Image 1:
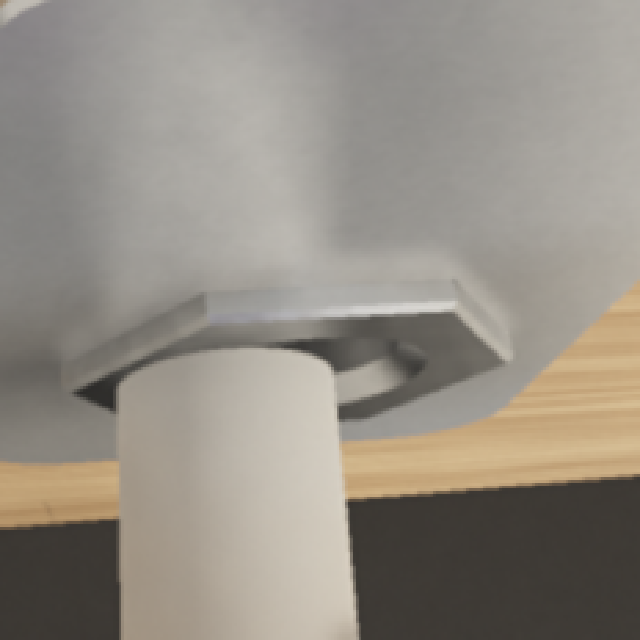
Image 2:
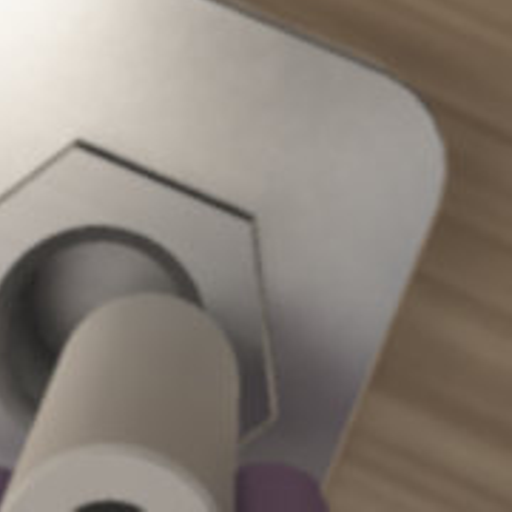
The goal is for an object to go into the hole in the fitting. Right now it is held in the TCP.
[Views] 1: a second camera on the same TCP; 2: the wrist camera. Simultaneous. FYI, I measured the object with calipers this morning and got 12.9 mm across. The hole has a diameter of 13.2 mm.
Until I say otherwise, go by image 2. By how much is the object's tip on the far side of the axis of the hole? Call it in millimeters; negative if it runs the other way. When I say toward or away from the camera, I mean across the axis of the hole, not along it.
1.6
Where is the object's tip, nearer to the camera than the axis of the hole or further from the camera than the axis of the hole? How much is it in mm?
1.6 mm further
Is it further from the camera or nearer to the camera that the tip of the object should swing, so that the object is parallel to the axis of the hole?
further
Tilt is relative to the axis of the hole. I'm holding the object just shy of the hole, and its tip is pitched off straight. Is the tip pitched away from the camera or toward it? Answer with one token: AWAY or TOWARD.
TOWARD
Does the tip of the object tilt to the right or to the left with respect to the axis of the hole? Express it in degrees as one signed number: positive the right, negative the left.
-1
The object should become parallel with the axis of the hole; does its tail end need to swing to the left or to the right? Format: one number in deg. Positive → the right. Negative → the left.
-1
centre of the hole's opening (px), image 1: (296, 377)
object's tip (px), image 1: (225, 385)
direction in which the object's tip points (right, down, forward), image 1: [-0.12, -0.84, 0.52]
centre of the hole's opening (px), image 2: (96, 339)
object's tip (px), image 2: (148, 384)
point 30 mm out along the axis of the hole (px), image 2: (30, 492)
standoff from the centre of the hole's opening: 0.5 mm
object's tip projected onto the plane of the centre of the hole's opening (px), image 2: (148, 382)
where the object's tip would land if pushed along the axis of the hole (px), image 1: (224, 377)
